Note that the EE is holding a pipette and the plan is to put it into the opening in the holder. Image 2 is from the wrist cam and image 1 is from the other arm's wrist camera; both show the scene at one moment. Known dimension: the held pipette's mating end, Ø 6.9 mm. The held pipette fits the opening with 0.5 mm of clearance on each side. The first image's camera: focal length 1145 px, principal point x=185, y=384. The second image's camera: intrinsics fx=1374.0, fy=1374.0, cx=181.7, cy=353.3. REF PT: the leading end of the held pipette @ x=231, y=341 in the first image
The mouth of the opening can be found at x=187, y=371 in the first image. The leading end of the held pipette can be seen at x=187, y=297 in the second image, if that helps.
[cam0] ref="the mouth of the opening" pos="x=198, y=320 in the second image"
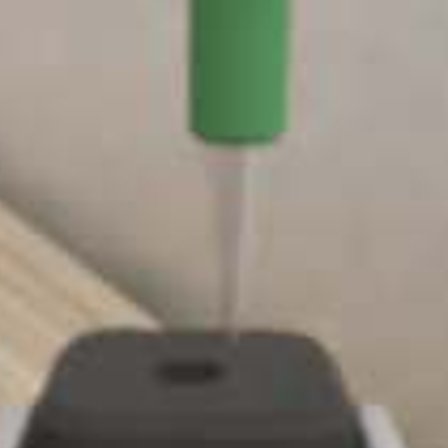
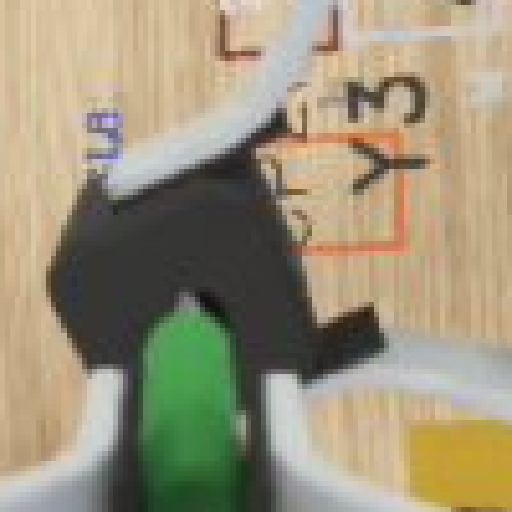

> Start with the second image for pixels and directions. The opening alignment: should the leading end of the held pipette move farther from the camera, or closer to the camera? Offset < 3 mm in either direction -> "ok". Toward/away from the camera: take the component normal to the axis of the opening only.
Farther

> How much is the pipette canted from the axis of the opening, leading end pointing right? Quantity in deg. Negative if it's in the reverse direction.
-1.1

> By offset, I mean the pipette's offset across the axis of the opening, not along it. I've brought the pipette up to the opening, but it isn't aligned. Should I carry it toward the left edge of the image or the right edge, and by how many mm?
The right edge, 1.6 mm

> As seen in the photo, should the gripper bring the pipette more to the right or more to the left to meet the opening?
It should bring it more to the right.

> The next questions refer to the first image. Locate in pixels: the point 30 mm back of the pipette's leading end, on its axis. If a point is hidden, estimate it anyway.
x=239, y=32

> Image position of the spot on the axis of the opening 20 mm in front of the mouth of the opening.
x=189, y=176

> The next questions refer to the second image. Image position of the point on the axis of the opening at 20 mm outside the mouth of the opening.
x=198, y=373

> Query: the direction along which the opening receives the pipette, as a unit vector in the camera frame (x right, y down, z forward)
[0.02, -0.34, 0.94]

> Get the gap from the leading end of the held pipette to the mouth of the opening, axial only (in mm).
3.4 mm

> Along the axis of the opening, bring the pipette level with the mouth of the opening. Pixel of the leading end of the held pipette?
x=187, y=289

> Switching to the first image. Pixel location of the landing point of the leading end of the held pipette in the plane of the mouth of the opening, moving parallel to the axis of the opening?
x=230, y=373
